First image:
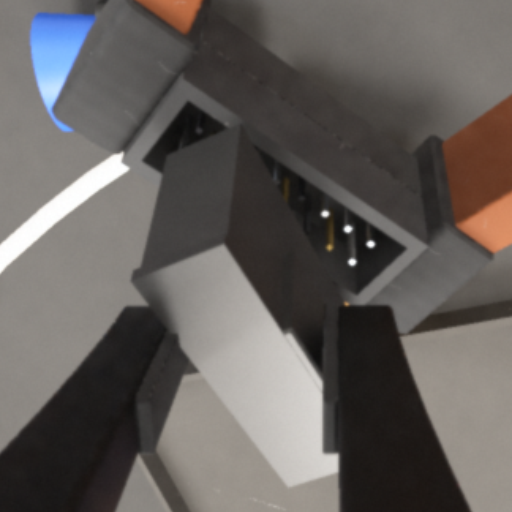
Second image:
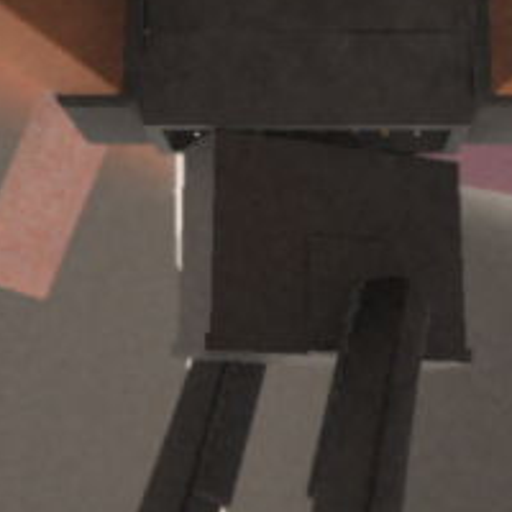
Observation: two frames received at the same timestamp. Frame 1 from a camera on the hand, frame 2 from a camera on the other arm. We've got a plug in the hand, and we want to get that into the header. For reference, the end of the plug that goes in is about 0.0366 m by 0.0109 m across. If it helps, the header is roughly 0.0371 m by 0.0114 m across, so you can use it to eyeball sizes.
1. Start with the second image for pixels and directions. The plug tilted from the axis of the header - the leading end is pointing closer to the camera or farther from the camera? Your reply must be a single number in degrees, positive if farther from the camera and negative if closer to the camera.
2
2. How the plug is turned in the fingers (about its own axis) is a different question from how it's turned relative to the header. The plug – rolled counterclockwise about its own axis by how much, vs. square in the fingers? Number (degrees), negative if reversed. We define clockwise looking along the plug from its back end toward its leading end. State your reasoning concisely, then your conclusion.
Across its leading end, its midline runs from x=198, y=137 to x=437, y=169
Square in the fingers, that would run from x=233, y=124 to x=400, y=180
So it's rolled about 24° counterclockwise
=> 24
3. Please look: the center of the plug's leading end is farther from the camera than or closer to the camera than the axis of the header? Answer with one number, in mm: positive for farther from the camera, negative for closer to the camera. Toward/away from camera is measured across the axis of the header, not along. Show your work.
The second image: leading end at x=323, y=154, header at x=307, y=140
The first image: leading end at x=268, y=243, header at x=279, y=206
Let g be the gap along the axis, d the offset away from the second image's camera, and s the offset to the right in the second image
s ≈ 2.2 mm
In the second image it looks 1.9 mm out along the axis: 0.97 g + 0.25 d = 1.9
In the first image it looks 5.3 mm out along the axis: 0.57 g + 0.69 d + 0.44 s = 5.3
Solving: g = 0.4 mm, d = 5.9 mm
=> 5.9
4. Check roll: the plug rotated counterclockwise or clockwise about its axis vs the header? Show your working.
Across its leading end, its midline runs from x=198, y=137 to x=437, y=169
Matched to the header, that would run from x=189, y=154 to x=458, y=154
So it's rolled about 27° clockwise
=> clockwise
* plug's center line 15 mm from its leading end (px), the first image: x=264, y=311
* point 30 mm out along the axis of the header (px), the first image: x=267, y=358
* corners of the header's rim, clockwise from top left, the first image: x=187, y=100, x=408, y=248, x=356, y=295, x=141, y=161
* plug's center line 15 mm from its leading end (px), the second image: x=324, y=263
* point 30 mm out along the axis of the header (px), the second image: x=307, y=372
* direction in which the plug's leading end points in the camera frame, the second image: [0.00, -0.96, 0.29]
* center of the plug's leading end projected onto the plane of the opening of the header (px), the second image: x=323, y=150
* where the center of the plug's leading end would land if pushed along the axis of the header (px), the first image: x=268, y=240
